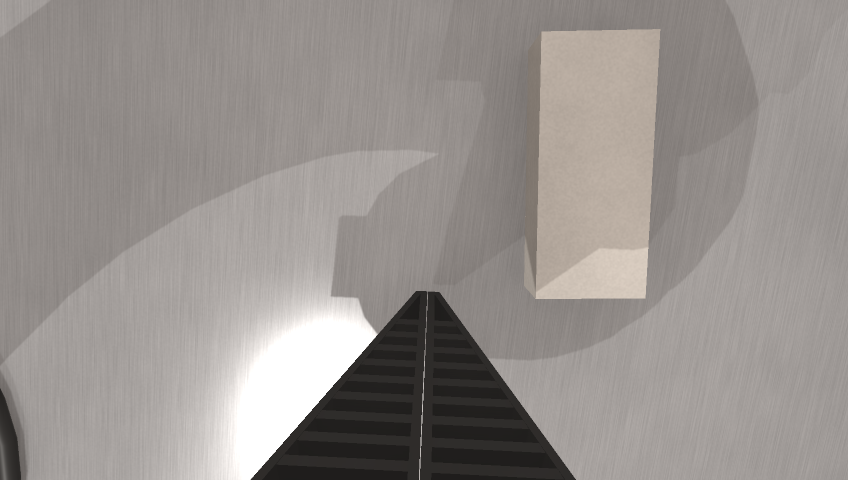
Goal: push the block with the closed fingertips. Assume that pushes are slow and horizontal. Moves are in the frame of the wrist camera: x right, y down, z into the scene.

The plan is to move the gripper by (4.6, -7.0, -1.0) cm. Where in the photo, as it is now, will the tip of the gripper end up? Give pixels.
(605, 41)

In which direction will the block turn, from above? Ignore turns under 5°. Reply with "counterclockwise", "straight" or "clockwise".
clockwise
